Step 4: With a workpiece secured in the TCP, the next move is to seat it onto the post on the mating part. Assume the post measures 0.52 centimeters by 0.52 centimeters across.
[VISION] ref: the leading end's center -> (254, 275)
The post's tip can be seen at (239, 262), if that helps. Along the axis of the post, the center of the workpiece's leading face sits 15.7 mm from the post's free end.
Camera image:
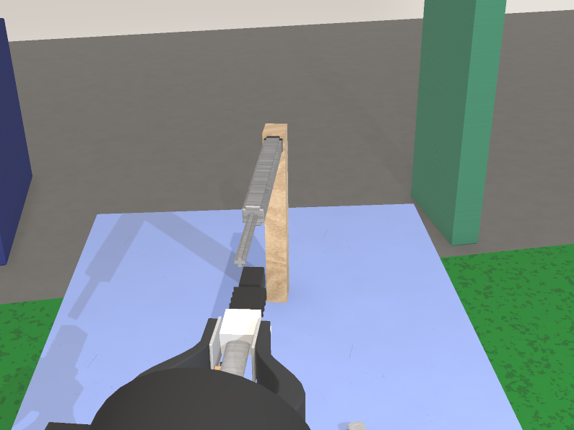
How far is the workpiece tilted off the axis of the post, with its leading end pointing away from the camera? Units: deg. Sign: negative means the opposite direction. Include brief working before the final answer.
If it were straight, the workpiece would be seen about 32° from end-on
It's seen about 36° from end-on
Its back end leans 36 - 32 = 4° further from the camera, so its leading end points nearer to the camera
Final answer: -4
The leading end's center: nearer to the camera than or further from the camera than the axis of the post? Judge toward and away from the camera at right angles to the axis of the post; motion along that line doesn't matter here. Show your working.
Leading end at (254, 275), post at (239, 262)
Gap along the axis ≈ 15.7 mm
Pushed straight on, it lands at (258, 258)
Its miss has a component of 8.6 px nearer to the camera
Scale that way ≈ 1.83 px/mm
Offset = 8.6 / 1.83 = 4.7 mm
Final answer: Nearer
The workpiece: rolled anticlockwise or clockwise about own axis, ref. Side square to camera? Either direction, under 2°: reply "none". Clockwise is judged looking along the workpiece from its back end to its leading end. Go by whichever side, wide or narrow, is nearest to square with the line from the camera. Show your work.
Across its leading end, its midline runs from (243, 275) to (264, 275)
Square to the camera, that would run from (244, 272) to (264, 277)
So it's rolled about 14° anticlockwise
Final answer: Anticlockwise
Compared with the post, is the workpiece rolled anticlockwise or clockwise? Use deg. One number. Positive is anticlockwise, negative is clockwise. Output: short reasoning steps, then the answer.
Across its leading end, its midline runs from (243, 275) to (264, 275)
Matched to the post, that would run from (243, 274) to (264, 275)
So it's rolled about 1° anticlockwise
Final answer: 1
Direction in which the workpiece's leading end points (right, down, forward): [0.11, -0.52, 0.85]
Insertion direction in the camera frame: [0.10, -0.45, 0.89]
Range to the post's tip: 35.3 cm
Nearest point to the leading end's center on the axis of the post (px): (234, 279)
